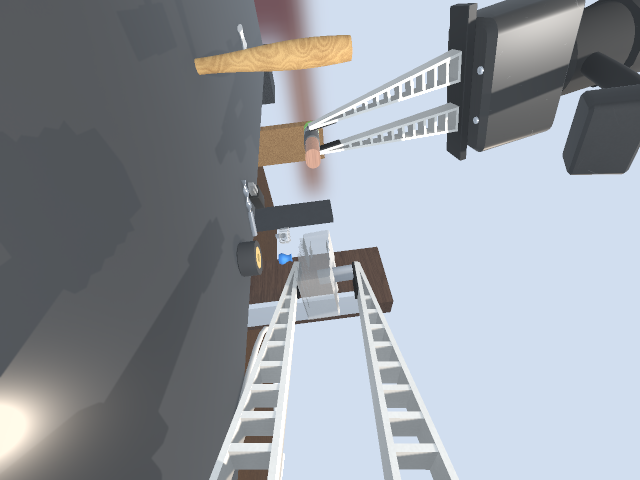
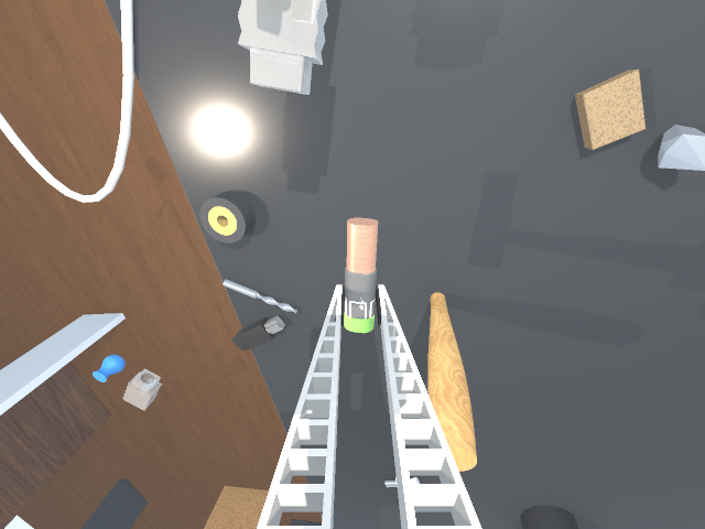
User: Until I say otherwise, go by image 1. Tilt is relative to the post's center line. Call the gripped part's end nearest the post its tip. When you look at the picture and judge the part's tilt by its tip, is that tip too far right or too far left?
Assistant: The tip is too far right.
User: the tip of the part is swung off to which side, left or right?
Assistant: right
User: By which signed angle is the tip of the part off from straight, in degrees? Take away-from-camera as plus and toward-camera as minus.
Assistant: +8°
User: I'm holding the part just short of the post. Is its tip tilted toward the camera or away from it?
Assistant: Away from the camera.
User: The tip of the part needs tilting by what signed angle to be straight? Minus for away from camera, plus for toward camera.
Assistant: +8°
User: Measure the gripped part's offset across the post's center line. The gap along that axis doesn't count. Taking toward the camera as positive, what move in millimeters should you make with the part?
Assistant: 34.8 mm
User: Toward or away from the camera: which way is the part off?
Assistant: Away from the camera
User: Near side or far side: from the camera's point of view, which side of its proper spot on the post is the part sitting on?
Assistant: Far side
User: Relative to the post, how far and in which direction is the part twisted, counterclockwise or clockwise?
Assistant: It's twisted 7° counterclockwise.
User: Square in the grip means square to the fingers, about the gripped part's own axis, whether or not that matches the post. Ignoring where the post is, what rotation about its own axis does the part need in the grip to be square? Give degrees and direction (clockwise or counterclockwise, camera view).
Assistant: 12° clockwise
